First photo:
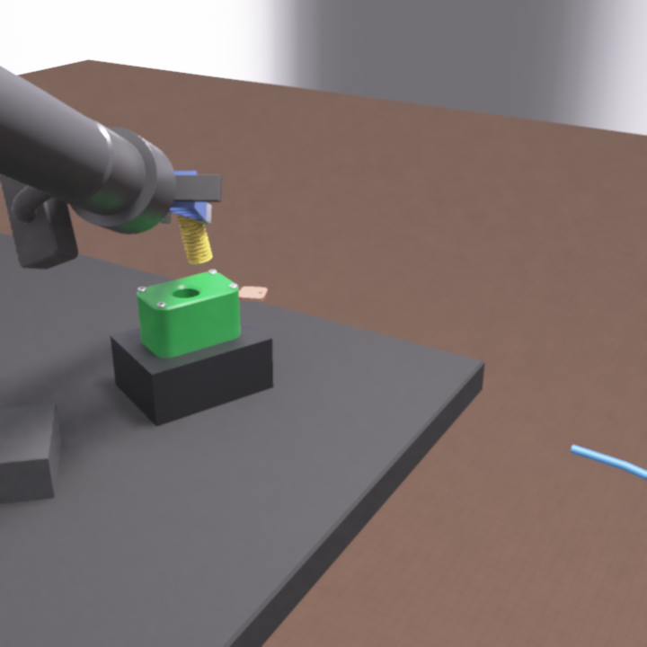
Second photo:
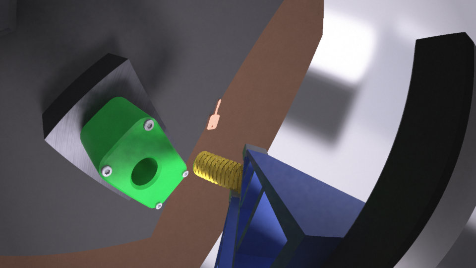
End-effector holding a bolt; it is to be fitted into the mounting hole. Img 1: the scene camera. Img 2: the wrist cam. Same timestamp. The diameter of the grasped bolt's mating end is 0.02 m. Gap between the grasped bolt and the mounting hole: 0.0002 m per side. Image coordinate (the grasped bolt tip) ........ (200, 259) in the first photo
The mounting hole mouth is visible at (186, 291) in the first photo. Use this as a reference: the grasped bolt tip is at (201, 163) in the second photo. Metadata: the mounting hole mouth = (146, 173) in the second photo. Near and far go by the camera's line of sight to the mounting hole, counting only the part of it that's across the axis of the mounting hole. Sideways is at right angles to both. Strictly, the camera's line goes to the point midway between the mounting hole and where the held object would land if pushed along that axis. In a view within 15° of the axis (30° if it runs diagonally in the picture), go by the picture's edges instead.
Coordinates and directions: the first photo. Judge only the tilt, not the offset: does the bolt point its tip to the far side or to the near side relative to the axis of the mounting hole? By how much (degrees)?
near side, 4 deg
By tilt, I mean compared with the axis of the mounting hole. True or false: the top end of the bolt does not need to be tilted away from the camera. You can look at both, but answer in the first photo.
True
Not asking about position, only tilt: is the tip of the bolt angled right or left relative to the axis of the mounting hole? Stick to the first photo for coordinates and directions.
right
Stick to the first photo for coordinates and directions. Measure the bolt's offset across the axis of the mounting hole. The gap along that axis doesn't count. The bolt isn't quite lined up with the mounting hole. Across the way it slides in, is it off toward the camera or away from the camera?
away
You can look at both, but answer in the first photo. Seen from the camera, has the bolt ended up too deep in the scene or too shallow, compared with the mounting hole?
Too deep
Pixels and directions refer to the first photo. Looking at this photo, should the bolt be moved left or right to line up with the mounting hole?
It should be moved left.
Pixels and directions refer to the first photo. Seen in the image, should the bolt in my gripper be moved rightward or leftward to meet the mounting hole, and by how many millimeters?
Leftward, 12.3 mm
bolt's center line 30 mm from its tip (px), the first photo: (191, 223)
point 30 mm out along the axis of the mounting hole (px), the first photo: (183, 254)
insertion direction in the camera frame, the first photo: [-0.01, 0.89, 0.45]
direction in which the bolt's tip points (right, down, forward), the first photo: [0.17, 0.90, 0.41]
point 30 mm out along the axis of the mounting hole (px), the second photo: (179, 203)
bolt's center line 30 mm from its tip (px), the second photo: (235, 176)
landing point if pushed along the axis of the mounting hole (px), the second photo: (194, 158)
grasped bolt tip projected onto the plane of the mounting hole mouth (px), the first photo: (200, 268)
